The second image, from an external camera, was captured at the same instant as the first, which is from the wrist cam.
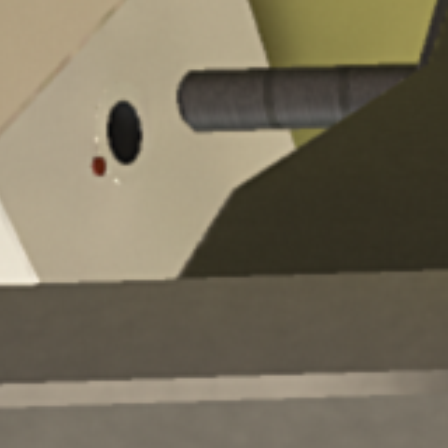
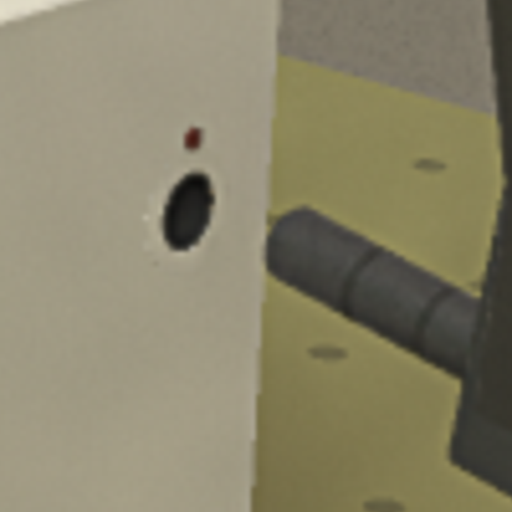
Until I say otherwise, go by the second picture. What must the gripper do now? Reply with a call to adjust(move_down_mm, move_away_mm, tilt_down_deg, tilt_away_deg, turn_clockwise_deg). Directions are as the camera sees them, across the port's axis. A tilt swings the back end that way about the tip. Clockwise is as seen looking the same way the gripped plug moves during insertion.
adjust(0.3, -3.3, -9, -1, 0)
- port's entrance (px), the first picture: (124, 132)
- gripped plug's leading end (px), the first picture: (185, 101)
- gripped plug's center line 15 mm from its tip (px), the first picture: (331, 96)
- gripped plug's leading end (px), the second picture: (282, 237)
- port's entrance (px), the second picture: (187, 211)
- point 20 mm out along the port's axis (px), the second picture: (386, 274)
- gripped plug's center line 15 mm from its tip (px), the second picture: (424, 314)
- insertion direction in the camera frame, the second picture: [-0.78, -0.19, 0.60]
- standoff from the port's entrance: 7 mm
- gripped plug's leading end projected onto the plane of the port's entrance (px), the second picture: (212, 215)
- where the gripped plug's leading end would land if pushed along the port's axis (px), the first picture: (118, 100)
